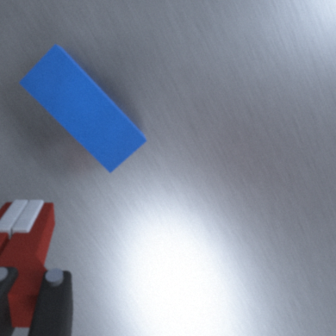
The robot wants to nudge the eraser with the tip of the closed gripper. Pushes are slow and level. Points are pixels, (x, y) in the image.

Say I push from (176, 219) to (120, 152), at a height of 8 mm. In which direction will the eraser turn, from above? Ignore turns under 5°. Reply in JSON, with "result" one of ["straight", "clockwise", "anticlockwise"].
{"result": "straight"}
